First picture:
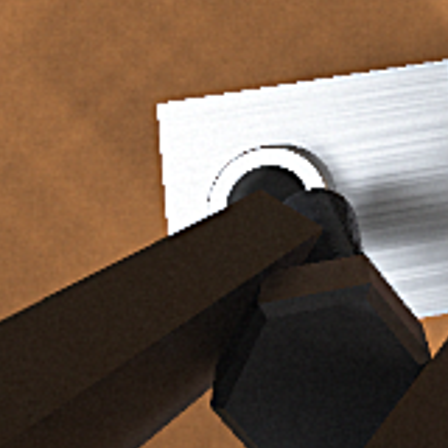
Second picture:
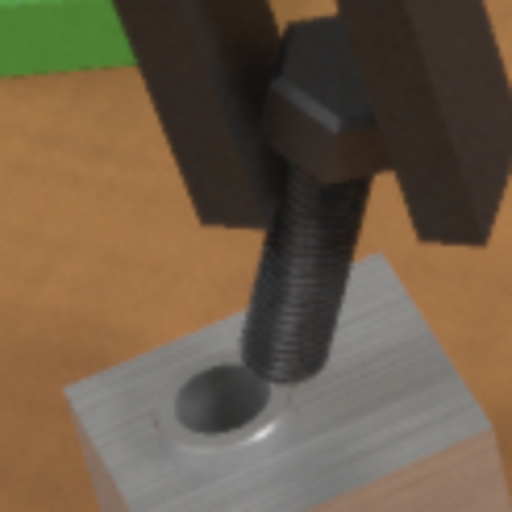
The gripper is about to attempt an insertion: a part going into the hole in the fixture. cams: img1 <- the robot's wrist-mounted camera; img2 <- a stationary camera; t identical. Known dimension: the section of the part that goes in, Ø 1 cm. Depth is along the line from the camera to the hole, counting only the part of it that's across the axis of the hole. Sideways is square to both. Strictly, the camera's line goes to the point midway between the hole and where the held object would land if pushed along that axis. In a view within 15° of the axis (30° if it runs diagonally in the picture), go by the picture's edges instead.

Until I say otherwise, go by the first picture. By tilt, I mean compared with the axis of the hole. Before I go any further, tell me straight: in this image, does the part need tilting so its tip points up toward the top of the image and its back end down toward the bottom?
No
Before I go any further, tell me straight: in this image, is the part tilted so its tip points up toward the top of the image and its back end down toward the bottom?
Yes
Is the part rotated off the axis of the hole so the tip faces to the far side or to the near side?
Far side
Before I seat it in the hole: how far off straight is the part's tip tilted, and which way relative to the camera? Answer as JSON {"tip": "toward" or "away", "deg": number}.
{"tip": "away", "deg": 13}
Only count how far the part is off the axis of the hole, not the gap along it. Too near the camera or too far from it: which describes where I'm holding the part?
Too near the camera.
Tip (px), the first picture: [314, 226]
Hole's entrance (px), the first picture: [267, 206]
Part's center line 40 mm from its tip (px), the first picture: [322, 350]
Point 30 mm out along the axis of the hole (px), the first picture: [171, 232]
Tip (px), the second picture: [283, 351]
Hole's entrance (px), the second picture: [222, 398]
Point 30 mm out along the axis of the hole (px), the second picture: [167, 204]
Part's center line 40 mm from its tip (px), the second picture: [341, 113]
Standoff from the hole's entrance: 5.9 mm
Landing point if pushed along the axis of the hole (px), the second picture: [293, 388]
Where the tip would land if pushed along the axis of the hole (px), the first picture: [327, 221]
